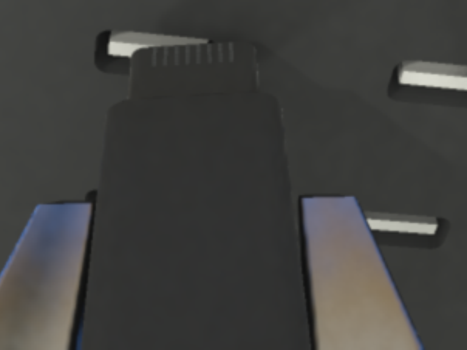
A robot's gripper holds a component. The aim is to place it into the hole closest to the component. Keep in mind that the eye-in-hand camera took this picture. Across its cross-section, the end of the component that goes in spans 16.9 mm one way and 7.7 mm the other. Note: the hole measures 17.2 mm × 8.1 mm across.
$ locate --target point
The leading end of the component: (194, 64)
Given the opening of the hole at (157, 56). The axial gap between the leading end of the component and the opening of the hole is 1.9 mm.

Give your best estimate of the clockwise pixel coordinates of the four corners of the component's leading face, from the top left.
(129, 46), (255, 39), (256, 80), (134, 88)
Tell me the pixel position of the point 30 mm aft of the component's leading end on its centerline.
(196, 260)
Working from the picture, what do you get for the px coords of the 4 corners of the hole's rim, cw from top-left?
(96, 28), (222, 41), (215, 83), (93, 72)
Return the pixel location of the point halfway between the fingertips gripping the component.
(199, 204)
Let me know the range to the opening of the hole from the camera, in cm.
12.4 cm
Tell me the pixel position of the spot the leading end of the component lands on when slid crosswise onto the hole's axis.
(156, 66)
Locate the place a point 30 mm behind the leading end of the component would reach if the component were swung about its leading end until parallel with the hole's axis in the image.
(179, 259)
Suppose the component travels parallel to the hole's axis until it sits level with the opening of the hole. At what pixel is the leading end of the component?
(195, 54)
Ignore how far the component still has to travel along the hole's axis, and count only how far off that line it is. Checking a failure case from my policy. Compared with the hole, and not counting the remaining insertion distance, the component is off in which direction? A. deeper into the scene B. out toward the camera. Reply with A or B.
B
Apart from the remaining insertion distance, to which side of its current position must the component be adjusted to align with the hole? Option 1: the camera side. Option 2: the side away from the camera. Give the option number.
2
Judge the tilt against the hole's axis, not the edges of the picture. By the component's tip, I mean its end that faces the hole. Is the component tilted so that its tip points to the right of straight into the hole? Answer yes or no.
no
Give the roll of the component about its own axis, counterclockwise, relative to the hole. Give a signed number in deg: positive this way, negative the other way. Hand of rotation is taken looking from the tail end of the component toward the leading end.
9
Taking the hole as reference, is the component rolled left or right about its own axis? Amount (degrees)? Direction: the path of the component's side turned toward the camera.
left, 9°
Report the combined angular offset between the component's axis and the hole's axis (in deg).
3°
